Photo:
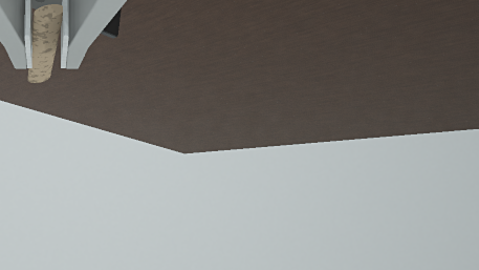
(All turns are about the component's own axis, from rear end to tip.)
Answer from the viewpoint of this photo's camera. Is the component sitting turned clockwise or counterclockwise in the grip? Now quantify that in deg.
counterclockwise, 14.7°

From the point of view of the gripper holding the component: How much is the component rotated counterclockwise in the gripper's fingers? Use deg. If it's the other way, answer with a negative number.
+14.7

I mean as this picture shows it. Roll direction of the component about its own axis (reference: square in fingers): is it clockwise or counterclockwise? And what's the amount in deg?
counterclockwise, 14.7°

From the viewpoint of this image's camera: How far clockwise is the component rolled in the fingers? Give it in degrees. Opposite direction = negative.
-14.7
